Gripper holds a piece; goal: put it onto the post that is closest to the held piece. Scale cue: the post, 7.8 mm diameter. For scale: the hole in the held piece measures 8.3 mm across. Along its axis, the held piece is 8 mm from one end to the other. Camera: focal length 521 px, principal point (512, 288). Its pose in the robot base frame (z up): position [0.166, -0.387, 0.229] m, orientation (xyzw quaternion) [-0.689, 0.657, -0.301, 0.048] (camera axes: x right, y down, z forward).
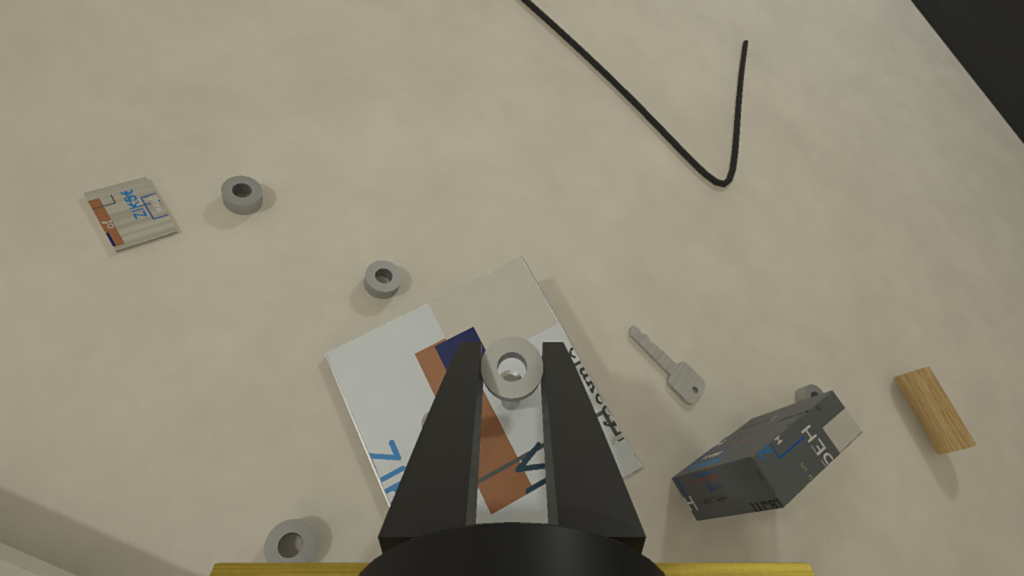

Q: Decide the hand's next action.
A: Move the piece 0.0005 m left and 0.0008 m down in the image. Then guide it straight on.

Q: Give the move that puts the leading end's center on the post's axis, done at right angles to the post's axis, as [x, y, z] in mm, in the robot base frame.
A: [-0.8, 0.5, -0.3]

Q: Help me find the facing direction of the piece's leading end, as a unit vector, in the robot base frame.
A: [0.16, -0.35, -0.92]

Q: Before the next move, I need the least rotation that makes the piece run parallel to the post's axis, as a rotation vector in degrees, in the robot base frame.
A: [0, -1, 0]
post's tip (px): (510, 381)
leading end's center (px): (511, 371)
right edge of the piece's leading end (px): (541, 372)
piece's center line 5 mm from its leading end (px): (512, 368)
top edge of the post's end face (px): (510, 374)
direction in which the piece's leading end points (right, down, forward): [-0.01, 0.33, 0.94]

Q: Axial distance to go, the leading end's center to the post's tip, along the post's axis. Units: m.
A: Hard to tell when looking along the axis: roughly 0.0090 to 0.0270 m. A look from the side would help.
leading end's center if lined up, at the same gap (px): (510, 374)
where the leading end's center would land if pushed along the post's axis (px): (511, 378)
